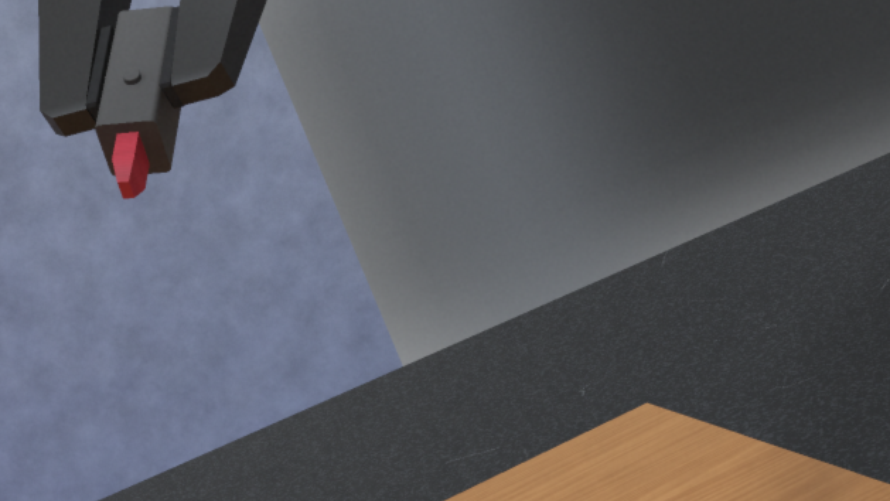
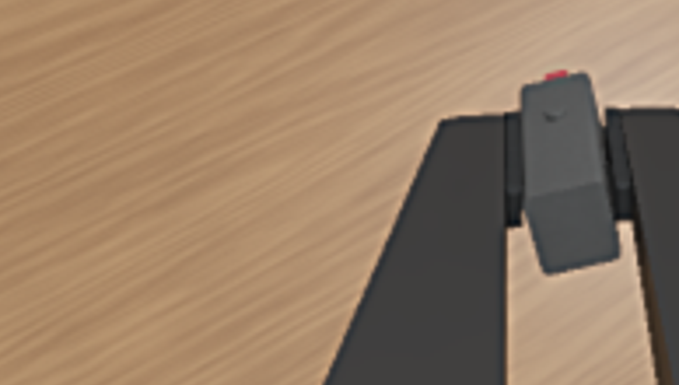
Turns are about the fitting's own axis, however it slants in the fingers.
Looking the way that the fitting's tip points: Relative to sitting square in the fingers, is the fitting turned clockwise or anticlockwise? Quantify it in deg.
Anticlockwise, 12°
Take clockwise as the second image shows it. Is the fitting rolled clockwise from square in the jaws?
No
